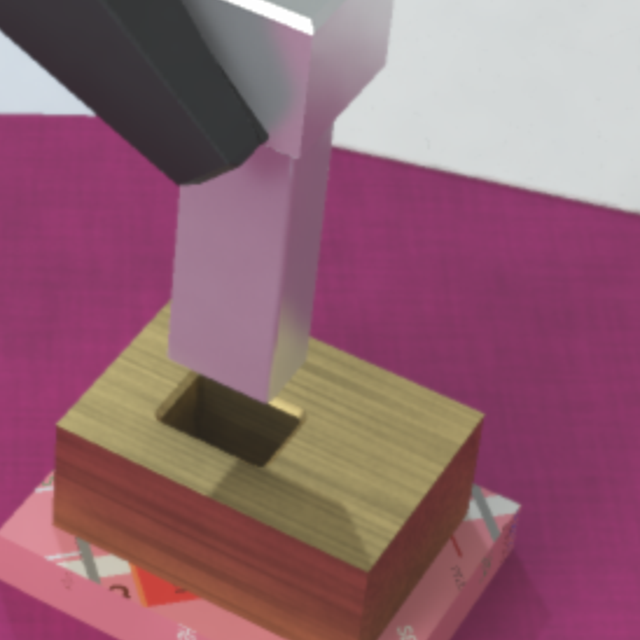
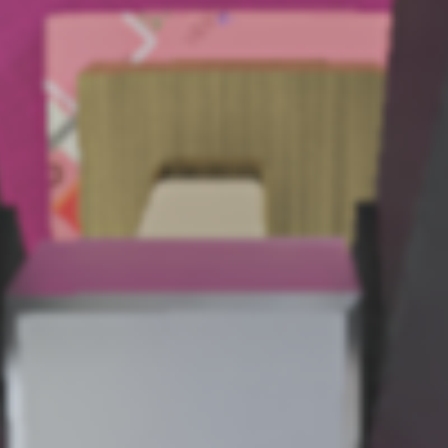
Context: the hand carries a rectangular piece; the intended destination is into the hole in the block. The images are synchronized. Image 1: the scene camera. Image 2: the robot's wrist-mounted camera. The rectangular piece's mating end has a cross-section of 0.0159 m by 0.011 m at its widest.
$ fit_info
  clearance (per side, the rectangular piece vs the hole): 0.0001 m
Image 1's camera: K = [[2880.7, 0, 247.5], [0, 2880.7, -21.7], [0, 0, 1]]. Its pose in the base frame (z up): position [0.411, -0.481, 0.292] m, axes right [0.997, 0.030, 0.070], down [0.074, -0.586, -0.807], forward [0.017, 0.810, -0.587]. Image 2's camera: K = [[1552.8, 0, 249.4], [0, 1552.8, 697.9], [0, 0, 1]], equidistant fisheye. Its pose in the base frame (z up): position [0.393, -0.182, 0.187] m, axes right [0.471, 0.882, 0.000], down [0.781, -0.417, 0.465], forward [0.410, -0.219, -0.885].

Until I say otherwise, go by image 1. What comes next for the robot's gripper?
It's lined up and straight, so push it straight in.
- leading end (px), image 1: x=237, y=356
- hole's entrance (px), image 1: x=231, y=415
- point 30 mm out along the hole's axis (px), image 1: x=246, y=248
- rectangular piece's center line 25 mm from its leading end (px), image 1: x=250, y=213
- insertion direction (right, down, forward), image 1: [-0.07, 0.81, 0.59]
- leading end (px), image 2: x=208, y=256
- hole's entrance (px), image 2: x=211, y=236
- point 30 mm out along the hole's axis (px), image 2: x=203, y=296
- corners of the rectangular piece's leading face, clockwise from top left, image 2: x=154, y=182, x=261, y=181, x=261, y=329, x=157, y=330
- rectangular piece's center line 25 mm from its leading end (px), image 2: x=201, y=312
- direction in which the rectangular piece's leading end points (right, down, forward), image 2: [0.00, -0.47, 0.88]
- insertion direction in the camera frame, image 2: [0.00, -0.47, 0.89]
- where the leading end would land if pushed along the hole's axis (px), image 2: x=211, y=237
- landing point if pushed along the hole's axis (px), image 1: x=231, y=415
